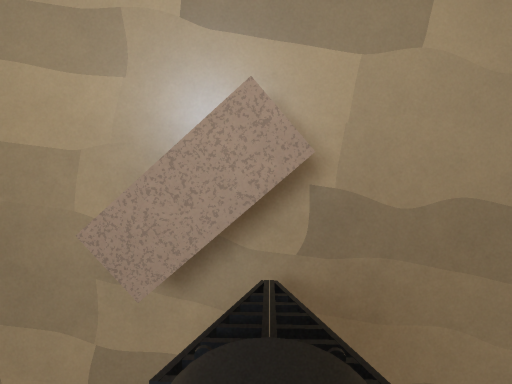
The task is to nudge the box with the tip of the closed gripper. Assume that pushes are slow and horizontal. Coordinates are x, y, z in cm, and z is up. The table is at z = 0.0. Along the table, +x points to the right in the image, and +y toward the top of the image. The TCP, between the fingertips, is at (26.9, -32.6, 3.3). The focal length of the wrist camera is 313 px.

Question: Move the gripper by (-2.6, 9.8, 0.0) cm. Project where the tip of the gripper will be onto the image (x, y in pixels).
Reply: (220, 106)

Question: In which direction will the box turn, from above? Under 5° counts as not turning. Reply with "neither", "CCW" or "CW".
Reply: CCW
